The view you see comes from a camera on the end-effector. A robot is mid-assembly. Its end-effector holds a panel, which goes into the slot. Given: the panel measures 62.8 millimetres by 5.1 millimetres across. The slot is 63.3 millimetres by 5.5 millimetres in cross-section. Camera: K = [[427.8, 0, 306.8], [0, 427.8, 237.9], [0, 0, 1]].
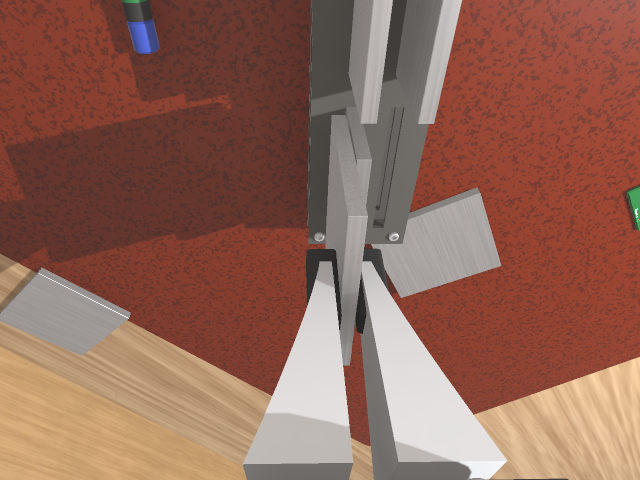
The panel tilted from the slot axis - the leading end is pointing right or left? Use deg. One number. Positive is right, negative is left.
-0.9
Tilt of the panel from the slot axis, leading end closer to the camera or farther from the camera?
farther
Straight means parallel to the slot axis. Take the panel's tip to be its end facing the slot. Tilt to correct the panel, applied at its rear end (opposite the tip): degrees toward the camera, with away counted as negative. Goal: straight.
-3.5°
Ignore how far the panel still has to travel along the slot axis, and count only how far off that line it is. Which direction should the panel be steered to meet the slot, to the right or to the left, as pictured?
It should be steered to the right.
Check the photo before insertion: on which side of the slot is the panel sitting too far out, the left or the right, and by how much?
The left, 23.2 mm
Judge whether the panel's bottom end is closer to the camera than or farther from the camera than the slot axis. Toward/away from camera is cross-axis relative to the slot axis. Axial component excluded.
closer
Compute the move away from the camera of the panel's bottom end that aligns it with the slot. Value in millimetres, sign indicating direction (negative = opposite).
9.1
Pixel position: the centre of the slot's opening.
x=386, y=174
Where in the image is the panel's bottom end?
x=334, y=187
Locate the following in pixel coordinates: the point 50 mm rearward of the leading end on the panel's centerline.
x=344, y=267
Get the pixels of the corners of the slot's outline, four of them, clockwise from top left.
x=390, y=107, x=404, y=107, x=383, y=228, x=372, y=228
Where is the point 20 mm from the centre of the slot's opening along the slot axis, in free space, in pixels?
x=394, y=201
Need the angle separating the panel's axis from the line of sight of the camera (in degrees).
31.8°
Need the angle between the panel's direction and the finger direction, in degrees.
6.6°
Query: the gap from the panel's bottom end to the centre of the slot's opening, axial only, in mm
14.1 mm
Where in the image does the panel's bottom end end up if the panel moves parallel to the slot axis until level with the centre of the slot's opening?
x=332, y=168
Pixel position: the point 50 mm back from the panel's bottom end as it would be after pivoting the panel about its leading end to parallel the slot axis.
x=343, y=274
